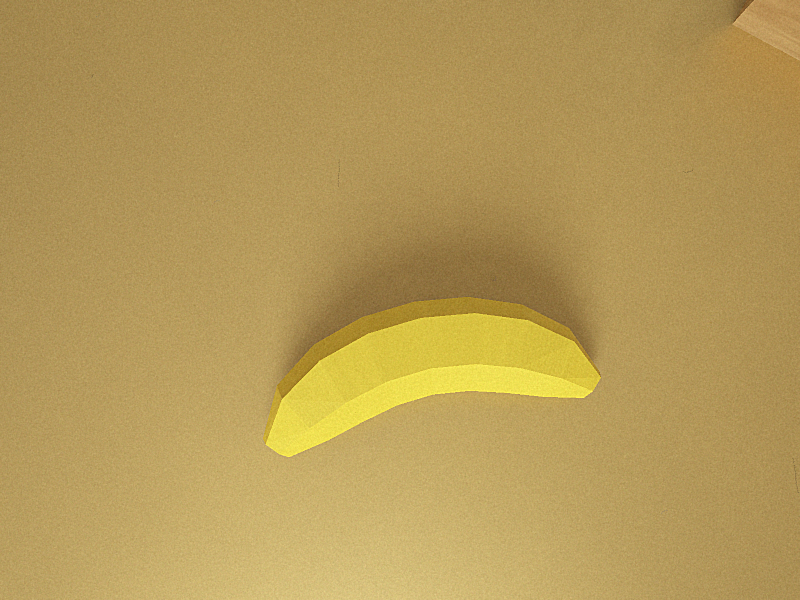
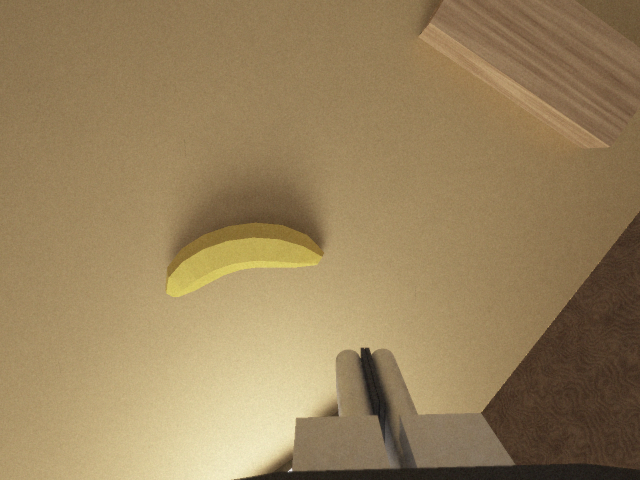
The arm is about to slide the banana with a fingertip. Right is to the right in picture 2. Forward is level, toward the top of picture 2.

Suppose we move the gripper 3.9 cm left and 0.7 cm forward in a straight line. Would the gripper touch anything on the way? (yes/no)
no
